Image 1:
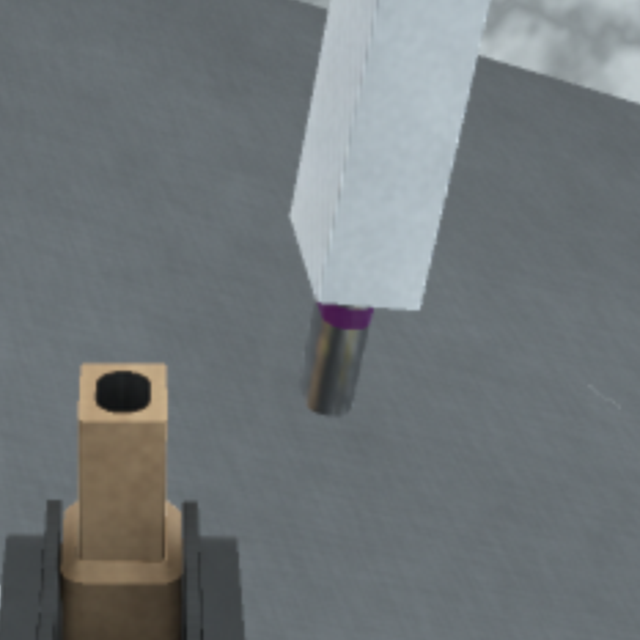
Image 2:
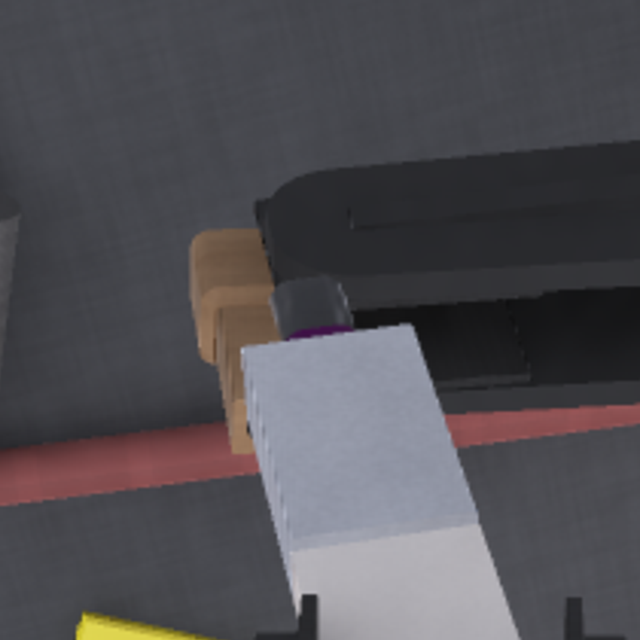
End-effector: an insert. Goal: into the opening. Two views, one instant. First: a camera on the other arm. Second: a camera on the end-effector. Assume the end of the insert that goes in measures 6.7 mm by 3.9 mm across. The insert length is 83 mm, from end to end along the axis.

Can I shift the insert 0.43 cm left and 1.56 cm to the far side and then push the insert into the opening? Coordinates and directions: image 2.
No. Tilt the insert's tail end 3° left and 7° to the far side, pivoting on its tip. Roll it 5° clockwise, as seen from its tail end. Then make that move, and push it straight in.
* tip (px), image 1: [324, 395]
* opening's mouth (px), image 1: [123, 391]
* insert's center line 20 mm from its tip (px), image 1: [372, 165]
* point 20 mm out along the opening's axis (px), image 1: [124, 158]
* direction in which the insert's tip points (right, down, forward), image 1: [-0.12, 0.82, 0.56]
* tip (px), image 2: [306, 295]
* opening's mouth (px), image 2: [284, 424]
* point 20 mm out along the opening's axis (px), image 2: [313, 578]
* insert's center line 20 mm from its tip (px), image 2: [345, 428]
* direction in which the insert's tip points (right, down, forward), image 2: [-0.20, -0.68, 0.70]
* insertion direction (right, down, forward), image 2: [-0.16, -0.77, 0.62]
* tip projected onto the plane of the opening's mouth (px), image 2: [305, 292]
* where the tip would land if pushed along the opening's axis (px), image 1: [324, 400]
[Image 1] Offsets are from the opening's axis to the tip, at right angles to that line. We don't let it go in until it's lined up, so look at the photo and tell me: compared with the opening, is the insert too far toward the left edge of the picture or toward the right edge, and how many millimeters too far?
Toward the right edge, 16.2 mm
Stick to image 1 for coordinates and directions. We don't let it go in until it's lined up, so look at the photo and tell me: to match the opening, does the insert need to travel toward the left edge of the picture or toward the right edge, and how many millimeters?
Toward the left edge, 16.2 mm
